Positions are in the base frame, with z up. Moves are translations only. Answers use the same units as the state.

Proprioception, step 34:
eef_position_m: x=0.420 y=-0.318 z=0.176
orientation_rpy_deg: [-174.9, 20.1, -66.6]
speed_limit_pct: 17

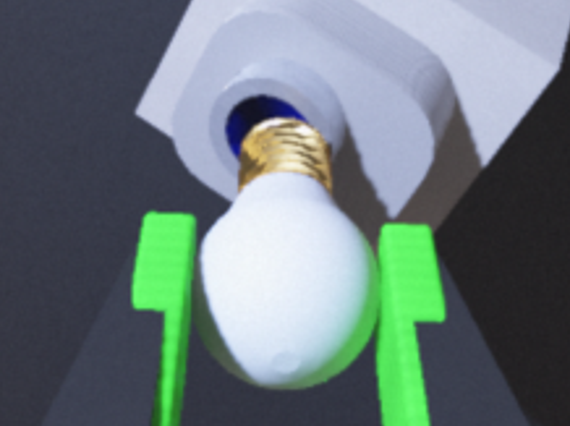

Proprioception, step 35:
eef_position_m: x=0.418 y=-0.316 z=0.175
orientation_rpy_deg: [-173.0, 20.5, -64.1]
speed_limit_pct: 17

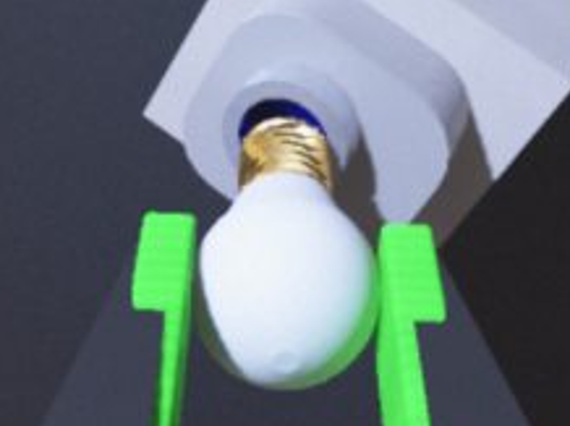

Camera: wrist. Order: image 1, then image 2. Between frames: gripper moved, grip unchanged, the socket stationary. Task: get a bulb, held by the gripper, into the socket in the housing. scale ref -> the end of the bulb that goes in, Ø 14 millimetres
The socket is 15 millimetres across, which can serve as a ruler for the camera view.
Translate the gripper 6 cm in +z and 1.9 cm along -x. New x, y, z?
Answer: x=0.399 y=-0.316 z=0.235

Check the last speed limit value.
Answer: 17%
